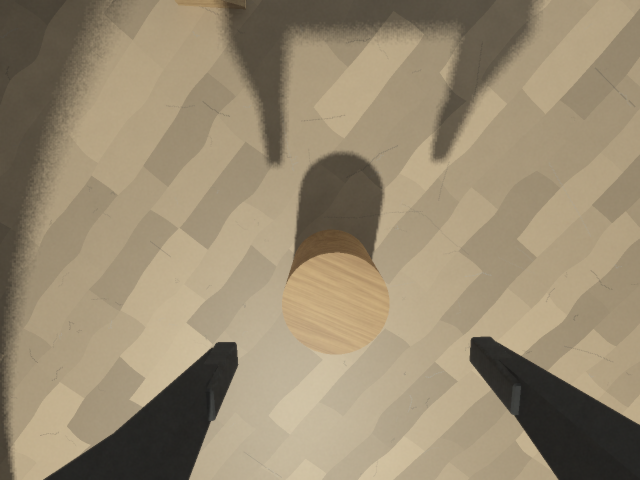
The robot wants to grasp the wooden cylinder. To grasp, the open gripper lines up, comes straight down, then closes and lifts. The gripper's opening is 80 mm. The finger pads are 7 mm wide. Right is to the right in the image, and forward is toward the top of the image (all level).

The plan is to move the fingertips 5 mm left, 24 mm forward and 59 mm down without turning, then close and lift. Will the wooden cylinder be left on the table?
Yes.
